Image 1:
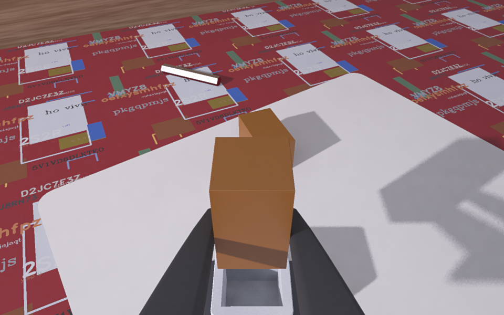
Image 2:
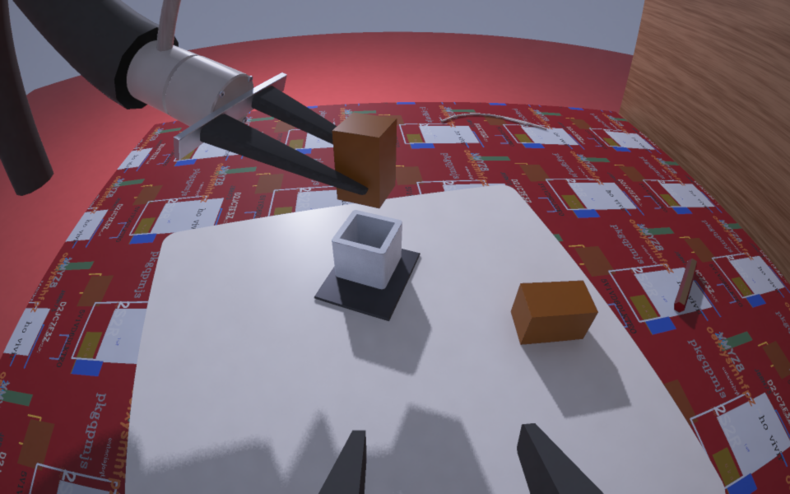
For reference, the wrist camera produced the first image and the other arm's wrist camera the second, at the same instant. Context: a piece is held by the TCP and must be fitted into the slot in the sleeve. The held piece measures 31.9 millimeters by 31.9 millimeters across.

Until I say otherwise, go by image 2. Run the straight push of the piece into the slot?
Yes. It's lined up and straight, so slide it straight in.

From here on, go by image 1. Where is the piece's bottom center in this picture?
[251, 240]

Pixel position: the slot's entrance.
[252, 278]

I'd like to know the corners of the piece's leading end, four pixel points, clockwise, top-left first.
[221, 215], [282, 215], [286, 269], [217, 269]

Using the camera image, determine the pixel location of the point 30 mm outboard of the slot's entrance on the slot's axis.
[251, 246]

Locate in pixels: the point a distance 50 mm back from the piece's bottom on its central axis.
[252, 167]

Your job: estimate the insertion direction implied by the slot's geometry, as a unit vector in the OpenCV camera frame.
[0.00, 0.75, 0.66]

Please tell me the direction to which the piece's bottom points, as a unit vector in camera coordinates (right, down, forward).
[0.00, 0.75, 0.67]

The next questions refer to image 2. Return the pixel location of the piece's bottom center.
[367, 192]

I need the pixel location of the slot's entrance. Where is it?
[367, 230]

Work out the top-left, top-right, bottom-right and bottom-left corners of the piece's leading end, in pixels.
[355, 177], [395, 185], [379, 209], [337, 199]

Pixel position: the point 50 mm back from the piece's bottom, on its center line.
[365, 128]

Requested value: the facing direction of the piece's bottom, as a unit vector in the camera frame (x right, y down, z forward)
[-0.01, 0.76, 0.65]

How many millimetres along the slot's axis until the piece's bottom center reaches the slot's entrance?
35.1 mm

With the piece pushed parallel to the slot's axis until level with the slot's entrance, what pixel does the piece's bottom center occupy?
[368, 230]

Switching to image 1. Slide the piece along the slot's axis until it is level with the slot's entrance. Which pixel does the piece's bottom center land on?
[252, 277]

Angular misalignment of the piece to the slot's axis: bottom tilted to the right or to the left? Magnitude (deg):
left, 0.1 degrees
